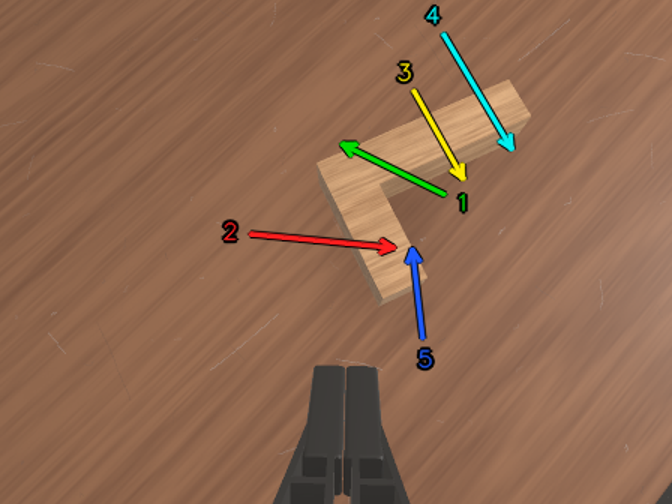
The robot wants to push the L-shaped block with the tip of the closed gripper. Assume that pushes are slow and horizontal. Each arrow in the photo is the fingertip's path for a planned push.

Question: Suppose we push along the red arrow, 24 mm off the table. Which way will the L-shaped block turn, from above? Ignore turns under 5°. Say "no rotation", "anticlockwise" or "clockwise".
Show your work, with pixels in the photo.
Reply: The push goes from (251, 234) to (393, 247).
In the photo, it goes mostly right.
The center of mass is at (407, 181). Projected to the push's height, it's at (410, 174).
The push's line passes below the center of mass.
Pushing right, below the center of mass, turns it counterclockwise.
Answer: anticlockwise
